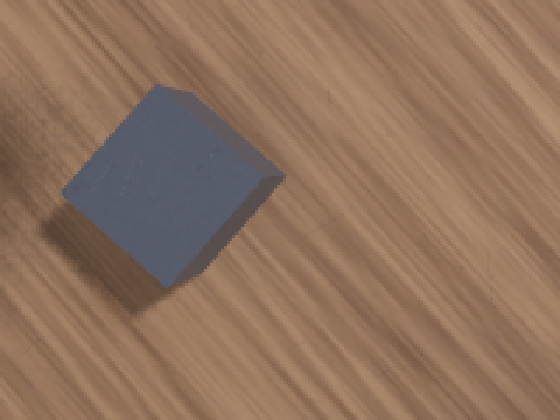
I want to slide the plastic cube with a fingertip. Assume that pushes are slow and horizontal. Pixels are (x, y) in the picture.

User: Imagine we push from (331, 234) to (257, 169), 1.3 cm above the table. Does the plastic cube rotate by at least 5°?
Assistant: Yes
